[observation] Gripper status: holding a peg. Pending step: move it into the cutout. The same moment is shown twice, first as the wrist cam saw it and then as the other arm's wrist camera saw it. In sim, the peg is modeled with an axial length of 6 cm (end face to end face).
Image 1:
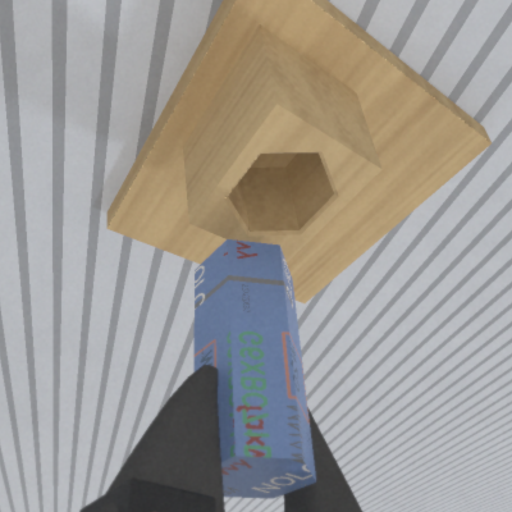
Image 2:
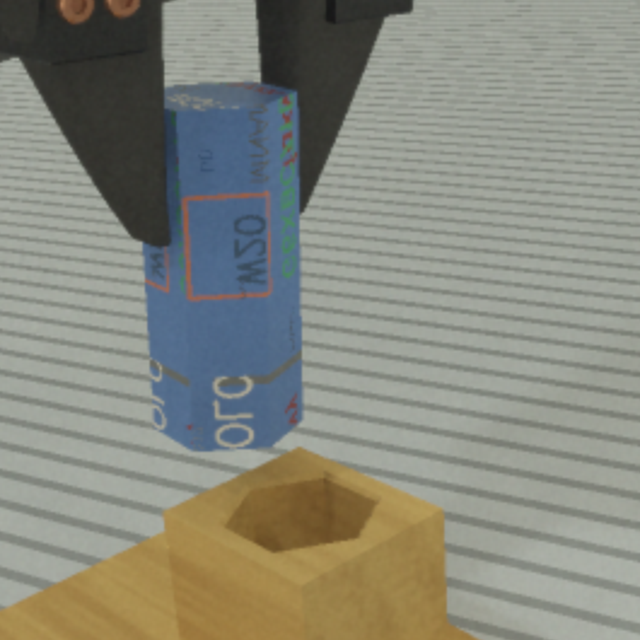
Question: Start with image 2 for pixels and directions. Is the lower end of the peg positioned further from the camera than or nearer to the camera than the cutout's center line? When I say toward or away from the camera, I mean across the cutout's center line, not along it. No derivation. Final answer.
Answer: further

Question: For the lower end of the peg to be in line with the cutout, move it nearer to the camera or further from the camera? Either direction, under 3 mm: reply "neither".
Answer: nearer

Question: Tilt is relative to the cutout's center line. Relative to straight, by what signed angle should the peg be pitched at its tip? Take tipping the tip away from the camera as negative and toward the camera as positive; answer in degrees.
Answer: -3°

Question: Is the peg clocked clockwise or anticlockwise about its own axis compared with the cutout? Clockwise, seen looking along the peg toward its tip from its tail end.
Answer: clockwise

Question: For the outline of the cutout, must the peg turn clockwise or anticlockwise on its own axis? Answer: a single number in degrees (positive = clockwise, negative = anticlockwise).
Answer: -6

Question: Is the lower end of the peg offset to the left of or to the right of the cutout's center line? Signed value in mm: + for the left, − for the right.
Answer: 11.4

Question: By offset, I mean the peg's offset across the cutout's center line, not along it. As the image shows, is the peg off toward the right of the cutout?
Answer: No

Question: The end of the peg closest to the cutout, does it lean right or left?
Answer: It leans left.

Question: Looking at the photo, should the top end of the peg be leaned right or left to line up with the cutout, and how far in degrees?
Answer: Left, 4°
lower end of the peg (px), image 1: (244, 275)
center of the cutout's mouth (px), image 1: (282, 197)
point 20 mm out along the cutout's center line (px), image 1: (293, 256)
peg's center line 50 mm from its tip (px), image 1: (253, 439)
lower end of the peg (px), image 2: (228, 424)
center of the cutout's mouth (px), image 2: (300, 510)
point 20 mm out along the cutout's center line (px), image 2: (291, 409)
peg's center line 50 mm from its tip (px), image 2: (217, 153)
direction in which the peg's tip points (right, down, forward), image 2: [0.05, 0.91, 0.41]
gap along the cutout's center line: 11.3 mm
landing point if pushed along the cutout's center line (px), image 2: (234, 477)
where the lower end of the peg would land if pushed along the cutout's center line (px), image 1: (240, 244)
